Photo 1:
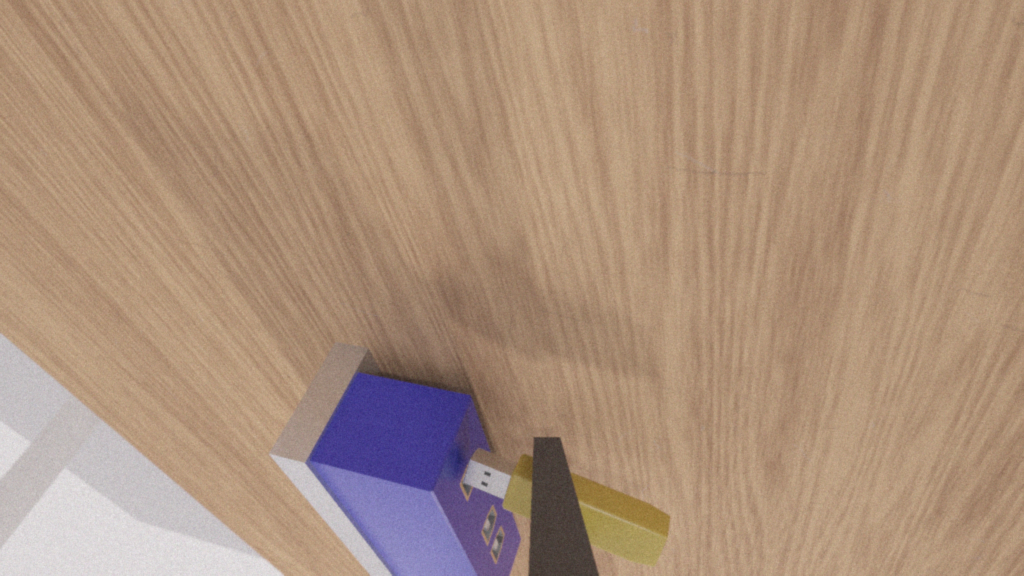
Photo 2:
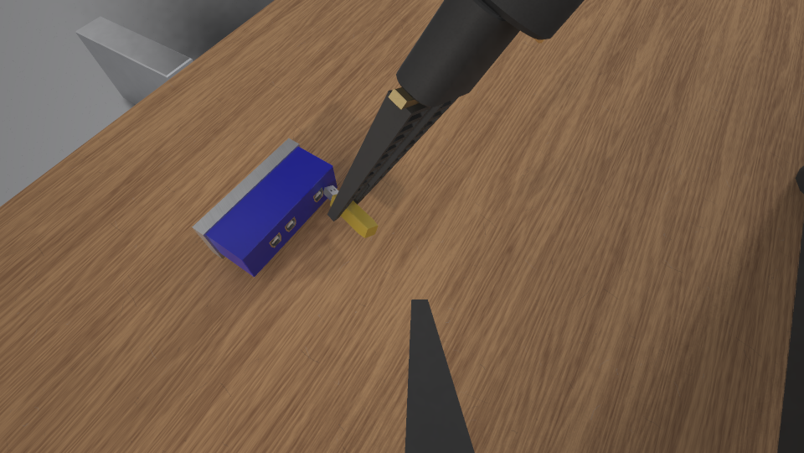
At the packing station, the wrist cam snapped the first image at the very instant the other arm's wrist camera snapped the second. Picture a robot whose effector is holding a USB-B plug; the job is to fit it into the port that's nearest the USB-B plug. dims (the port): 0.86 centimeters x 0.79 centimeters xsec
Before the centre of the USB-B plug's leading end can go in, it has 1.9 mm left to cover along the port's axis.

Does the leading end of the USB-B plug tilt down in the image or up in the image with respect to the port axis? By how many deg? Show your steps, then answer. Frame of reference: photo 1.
Leading end at (470, 462)
50 mm back along its center line: (648, 535)
If it were straight, that would be at (656, 506)
The difference has a component of 30.3 px down in the image
At about 4.13 px/mm, that's 30.3 / 4.13 = 7.3 mm
Its back end leans asin(7.3 / 50) = 8° that way, so its leading end points up in the image
Final answer: Up, 8 deg

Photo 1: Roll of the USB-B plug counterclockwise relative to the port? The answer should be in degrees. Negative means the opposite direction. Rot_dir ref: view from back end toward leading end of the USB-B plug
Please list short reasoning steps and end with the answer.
Across its leading end, its midline runs from (467, 474) to (474, 451)
Matched to the port, that would run from (470, 468) to (471, 456)
So it's rolled about 28° clockwise
Final answer: -28

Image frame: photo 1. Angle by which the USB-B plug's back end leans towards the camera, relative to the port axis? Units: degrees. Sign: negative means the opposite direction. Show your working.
If it were straight, the USB-B plug would be seen about 71° from end-on
It's seen about 82° from end-on
Its back end leans 82 - 71 = 11° farther from the camera, so its leading end points closer to the camera
Final answer: -11

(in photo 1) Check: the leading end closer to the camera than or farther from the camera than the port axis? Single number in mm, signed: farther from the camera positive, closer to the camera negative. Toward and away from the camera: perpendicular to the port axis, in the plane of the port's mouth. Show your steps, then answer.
Photo 1: leading end at (470, 462), port at (469, 477)
Photo 2: leading end at (327, 189), port at (318, 195)
Let g be the gap along the axis, d the offset away from photo 1's camera, and s the offset downward in photo 1
s ≈ -3.7 mm
In photo 1 it looks -0.6 mm out along the axis: 0.95 g + 0.32 d = -0.6
In photo 2 it looks -7.5 mm across the axis (down is positive): 1.0 d - 0.01 s = -7.5
Solving: g = 1.9 mm, d = -7.5 mm
Final answer: -7.5

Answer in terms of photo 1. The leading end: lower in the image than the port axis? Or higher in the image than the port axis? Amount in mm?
Higher, 3.7 mm
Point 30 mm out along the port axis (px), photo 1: (573, 502)
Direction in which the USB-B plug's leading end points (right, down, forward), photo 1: [-0.93, -0.33, 0.17]
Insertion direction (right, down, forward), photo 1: [-0.94, -0.14, 0.31]
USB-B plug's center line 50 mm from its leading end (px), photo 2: (368, 228)
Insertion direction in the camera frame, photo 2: [-0.83, -0.47, 0.30]
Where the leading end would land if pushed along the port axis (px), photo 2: (325, 188)
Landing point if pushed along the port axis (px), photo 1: (464, 461)

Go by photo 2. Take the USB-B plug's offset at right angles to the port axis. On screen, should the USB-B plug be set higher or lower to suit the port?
lower

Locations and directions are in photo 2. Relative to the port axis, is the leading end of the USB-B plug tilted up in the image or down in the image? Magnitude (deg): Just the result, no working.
Up, 11 deg

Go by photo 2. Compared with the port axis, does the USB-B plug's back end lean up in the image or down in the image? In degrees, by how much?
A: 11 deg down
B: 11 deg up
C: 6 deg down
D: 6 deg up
A
